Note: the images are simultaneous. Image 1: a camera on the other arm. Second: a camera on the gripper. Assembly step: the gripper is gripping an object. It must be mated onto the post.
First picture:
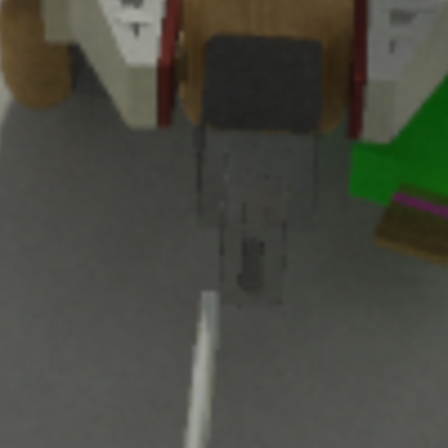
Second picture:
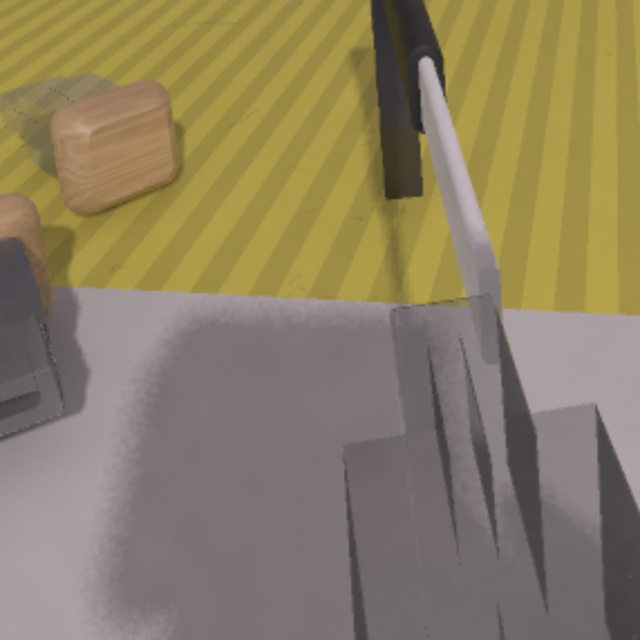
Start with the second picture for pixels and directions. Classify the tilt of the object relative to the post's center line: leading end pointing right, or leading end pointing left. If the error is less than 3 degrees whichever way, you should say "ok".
ok

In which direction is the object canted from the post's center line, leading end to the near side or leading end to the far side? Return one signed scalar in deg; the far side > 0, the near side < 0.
-0.2

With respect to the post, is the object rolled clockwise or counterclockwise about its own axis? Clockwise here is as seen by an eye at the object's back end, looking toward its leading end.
counterclockwise

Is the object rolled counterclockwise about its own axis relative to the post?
yes
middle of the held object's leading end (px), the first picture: (251, 266)
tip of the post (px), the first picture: (209, 316)
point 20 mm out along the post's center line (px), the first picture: (220, 204)
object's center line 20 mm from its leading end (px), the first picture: (258, 160)
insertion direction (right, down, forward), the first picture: [-0.09, 0.67, -0.74]
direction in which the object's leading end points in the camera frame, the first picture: [-0.08, 0.67, -0.74]
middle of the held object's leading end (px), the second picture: (449, 388)
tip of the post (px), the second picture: (491, 316)
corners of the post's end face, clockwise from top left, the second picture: (477, 268), (500, 265), (504, 362), (482, 365)
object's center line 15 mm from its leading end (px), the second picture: (480, 533)
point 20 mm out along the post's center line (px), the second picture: (537, 479)
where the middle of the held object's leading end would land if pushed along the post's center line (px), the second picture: (436, 323)
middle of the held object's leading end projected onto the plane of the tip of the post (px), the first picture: (247, 318)

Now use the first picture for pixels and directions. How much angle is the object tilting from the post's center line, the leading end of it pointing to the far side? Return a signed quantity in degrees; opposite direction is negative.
-0.1

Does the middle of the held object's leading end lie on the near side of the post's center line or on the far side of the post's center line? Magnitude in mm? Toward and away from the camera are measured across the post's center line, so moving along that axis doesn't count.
near side, 0.3 mm
